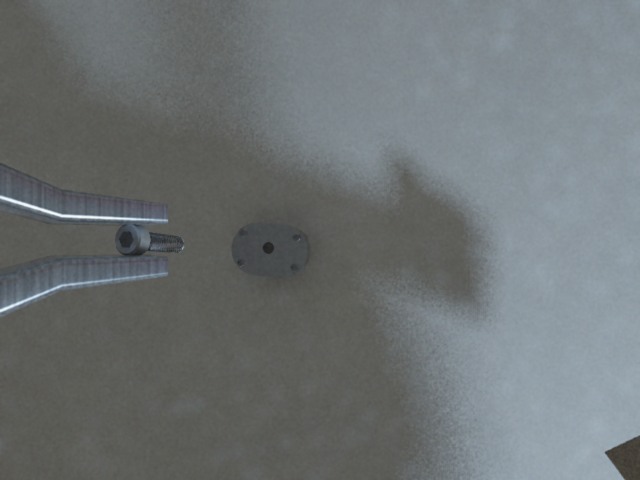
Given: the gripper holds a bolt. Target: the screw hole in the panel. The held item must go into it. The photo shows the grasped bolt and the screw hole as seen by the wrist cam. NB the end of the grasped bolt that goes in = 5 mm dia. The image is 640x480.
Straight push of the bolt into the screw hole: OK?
No. Tilt the bolt's back end 2.1 degrees toward the bottom of the picture and 6.6 degrees to the near side, pivoting on its tip. Then guide it straight in.
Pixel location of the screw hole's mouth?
[268, 247]
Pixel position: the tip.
[177, 244]
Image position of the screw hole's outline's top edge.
[268, 242]
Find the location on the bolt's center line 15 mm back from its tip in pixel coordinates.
[140, 240]
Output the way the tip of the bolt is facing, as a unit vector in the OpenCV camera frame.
[0.31, 0.07, 0.95]
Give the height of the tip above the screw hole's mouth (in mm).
82.9
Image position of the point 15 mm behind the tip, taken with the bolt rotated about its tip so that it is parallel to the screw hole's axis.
[146, 243]
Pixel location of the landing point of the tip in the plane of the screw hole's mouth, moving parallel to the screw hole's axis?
[268, 248]
